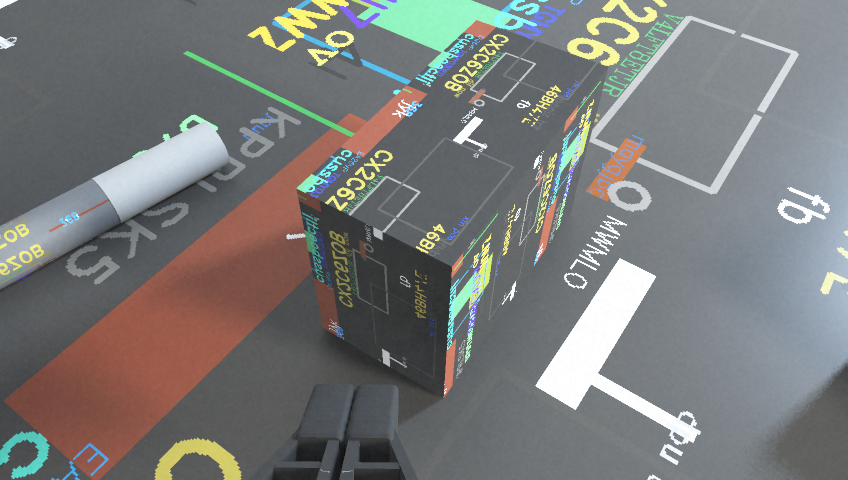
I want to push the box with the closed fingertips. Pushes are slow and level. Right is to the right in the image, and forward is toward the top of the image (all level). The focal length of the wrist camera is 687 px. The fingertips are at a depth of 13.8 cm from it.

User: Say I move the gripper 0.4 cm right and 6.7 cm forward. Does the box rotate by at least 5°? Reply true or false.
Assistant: true
